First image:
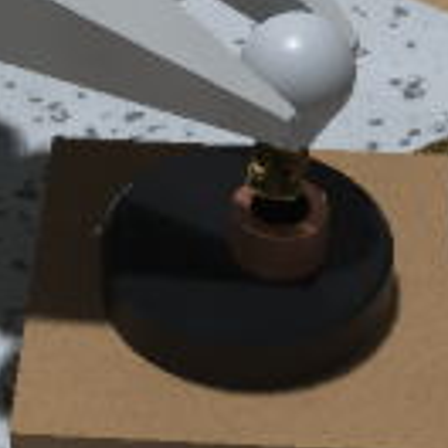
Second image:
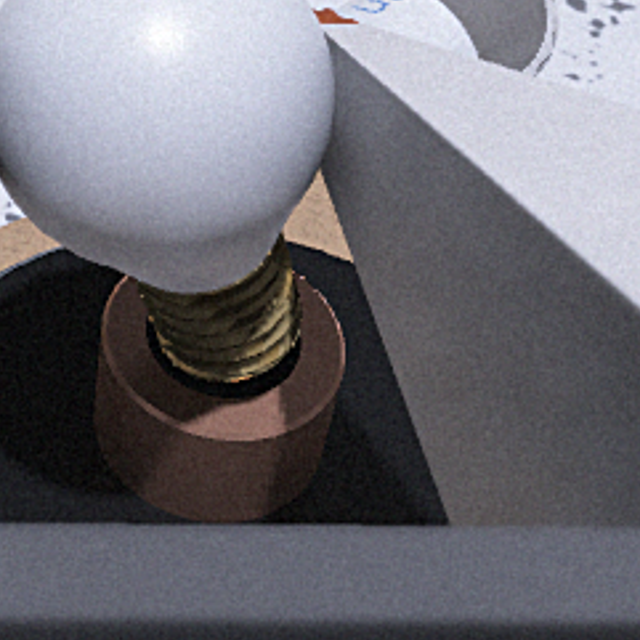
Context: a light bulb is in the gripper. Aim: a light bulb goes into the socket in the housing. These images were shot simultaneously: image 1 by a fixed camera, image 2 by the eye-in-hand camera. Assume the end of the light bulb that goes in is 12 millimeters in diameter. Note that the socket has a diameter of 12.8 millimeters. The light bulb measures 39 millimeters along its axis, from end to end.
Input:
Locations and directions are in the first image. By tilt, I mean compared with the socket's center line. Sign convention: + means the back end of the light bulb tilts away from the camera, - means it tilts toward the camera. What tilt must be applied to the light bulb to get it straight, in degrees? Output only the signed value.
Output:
-17

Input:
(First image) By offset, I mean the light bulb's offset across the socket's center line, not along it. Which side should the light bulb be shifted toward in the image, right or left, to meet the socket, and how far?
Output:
Right, 2 mm

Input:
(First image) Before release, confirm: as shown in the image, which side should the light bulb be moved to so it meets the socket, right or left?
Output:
Right

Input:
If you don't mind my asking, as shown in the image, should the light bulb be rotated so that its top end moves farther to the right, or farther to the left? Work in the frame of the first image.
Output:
Its top end should move 7° farther to the left.

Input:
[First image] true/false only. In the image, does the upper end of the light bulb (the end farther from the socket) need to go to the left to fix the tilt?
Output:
true

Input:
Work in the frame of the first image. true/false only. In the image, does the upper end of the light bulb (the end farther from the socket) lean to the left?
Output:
false

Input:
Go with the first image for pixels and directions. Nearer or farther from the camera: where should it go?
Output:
nearer

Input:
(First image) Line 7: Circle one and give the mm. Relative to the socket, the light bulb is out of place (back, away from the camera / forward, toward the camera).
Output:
Back, away from the camera, 1 mm

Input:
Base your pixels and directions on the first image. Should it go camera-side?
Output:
Yes.
